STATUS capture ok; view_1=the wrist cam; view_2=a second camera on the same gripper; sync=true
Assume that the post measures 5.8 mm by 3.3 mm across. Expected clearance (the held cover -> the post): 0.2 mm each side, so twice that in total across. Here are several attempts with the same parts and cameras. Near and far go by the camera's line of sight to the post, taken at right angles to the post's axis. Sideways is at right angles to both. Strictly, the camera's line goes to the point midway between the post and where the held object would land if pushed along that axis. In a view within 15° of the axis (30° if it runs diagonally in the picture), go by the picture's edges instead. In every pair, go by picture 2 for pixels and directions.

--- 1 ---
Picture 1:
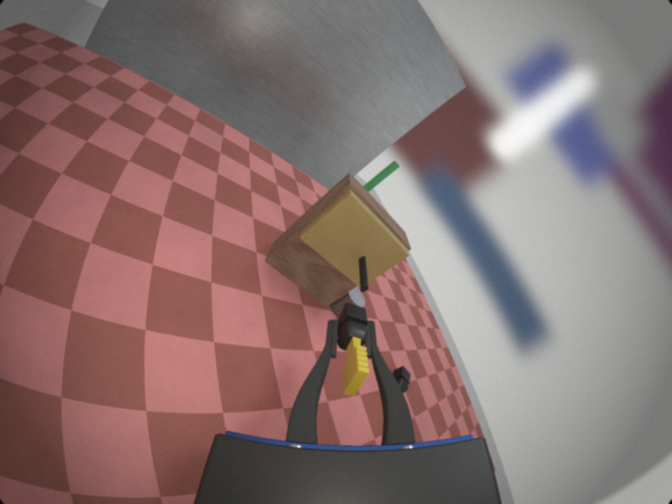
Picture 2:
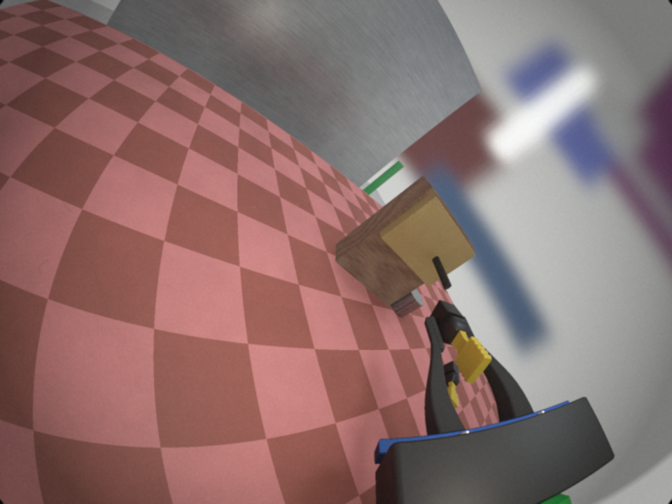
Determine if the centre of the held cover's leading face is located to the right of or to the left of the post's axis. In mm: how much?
9.4 mm left

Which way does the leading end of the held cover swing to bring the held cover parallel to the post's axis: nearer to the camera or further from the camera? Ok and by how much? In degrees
15° nearer

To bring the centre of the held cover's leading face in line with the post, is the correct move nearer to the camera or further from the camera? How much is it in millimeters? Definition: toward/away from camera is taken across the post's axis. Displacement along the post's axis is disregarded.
0.3 mm nearer

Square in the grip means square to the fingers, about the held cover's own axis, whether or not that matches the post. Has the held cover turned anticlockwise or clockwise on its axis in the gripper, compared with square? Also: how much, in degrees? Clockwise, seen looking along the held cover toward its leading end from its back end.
20° clockwise

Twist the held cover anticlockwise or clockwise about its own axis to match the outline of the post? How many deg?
25° clockwise
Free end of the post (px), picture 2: (447, 287)

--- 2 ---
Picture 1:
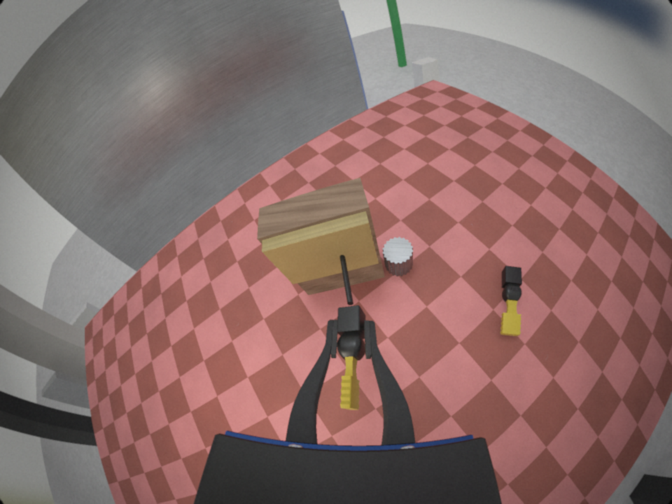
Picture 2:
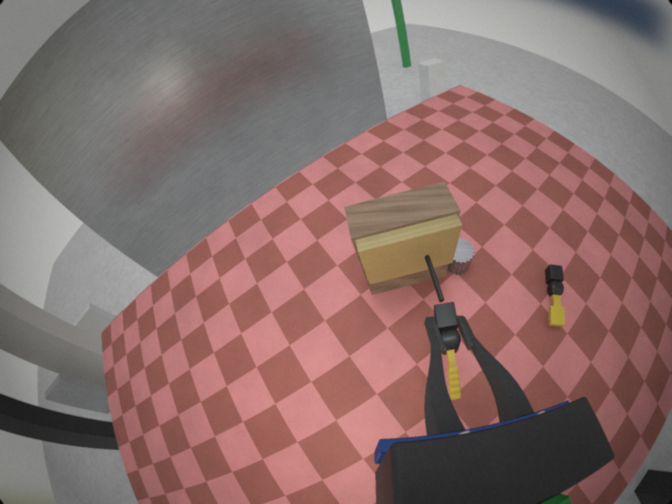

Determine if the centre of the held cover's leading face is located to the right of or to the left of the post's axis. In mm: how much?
0.3 mm left

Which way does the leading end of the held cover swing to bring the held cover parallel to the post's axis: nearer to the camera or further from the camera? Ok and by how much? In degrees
9° nearer

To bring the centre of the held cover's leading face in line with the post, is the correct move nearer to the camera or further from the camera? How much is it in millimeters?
1.5 mm nearer

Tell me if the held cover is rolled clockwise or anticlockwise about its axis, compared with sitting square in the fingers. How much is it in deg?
19° anticlockwise

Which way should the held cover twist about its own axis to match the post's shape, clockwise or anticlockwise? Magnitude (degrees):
5° clockwise
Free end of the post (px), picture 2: (441, 300)

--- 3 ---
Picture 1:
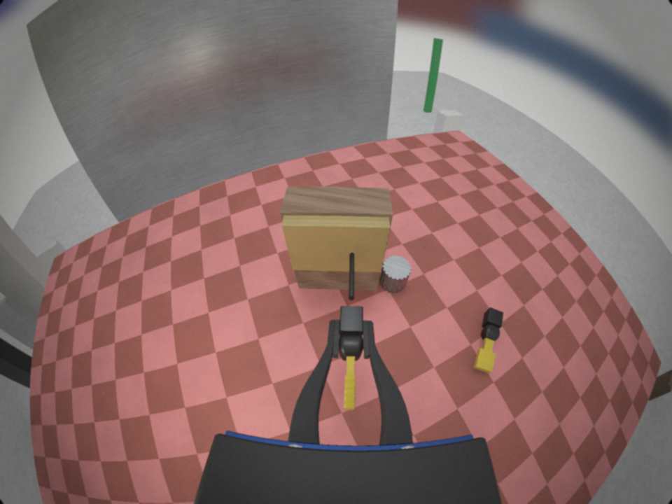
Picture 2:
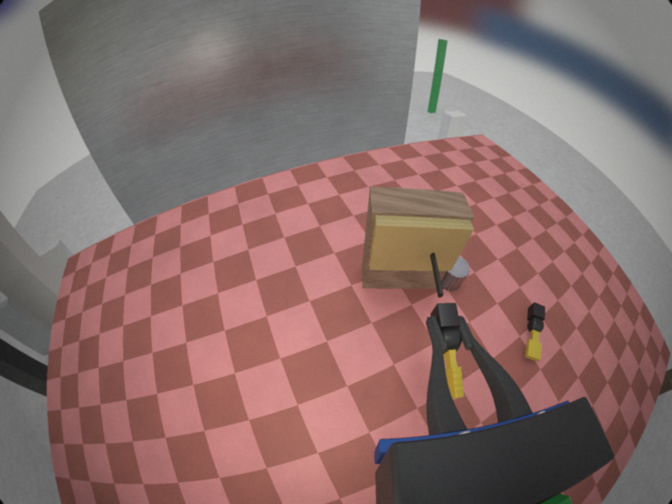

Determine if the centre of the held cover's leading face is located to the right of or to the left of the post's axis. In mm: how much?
0.0 mm

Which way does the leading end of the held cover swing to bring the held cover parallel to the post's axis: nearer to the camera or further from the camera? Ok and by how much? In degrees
0°

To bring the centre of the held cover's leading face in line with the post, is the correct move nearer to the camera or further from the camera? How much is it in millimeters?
0.0 mm

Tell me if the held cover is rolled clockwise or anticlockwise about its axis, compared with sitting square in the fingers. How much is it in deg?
0°

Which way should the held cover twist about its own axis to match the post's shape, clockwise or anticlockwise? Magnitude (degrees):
0°
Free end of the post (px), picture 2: (440, 295)

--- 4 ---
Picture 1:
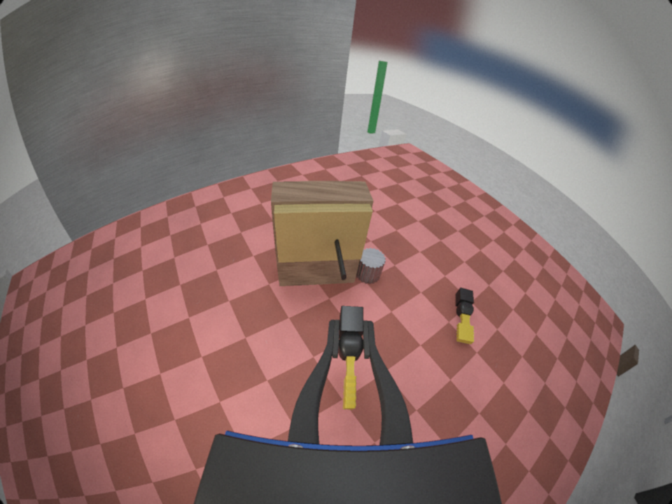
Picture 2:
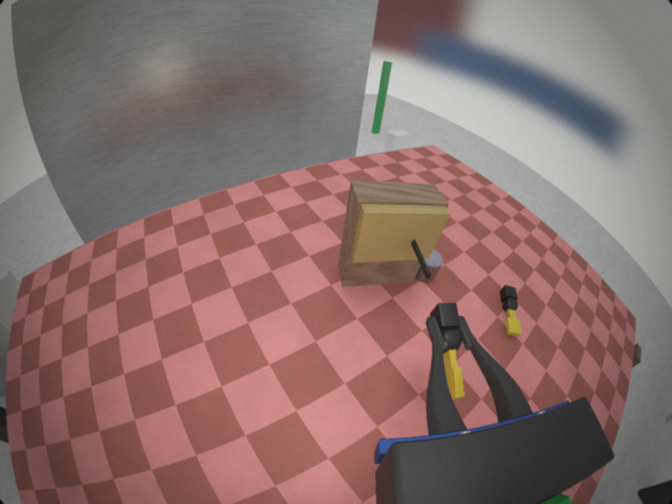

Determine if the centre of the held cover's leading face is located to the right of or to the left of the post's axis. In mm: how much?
0.2 mm right

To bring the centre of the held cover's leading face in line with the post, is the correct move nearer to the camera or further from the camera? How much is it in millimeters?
0.0 mm

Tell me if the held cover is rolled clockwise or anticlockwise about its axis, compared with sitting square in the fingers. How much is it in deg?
4° clockwise

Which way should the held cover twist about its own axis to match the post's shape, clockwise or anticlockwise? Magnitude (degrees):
3° clockwise
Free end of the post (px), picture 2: (428, 276)

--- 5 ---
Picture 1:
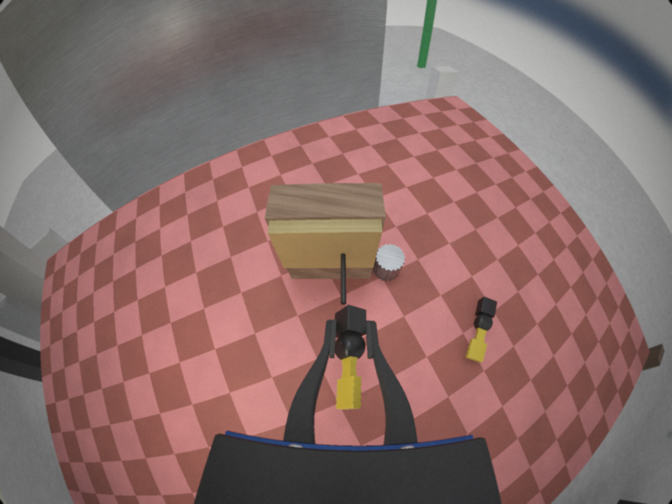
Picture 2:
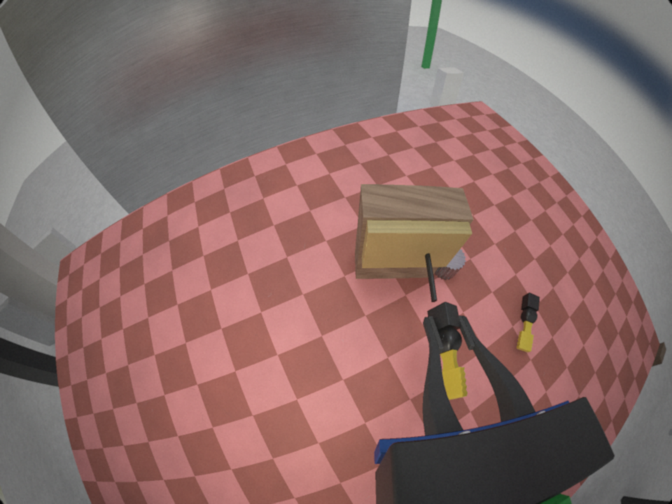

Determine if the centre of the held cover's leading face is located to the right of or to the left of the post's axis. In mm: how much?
4.0 mm right

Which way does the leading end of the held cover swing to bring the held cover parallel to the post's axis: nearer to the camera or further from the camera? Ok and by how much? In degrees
10° nearer

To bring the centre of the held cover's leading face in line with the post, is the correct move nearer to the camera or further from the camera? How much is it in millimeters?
0.1 mm further

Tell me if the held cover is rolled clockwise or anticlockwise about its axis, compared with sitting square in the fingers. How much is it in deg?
31° clockwise

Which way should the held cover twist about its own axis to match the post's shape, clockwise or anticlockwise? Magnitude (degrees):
31° anticlockwise
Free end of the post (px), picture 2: (434, 301)
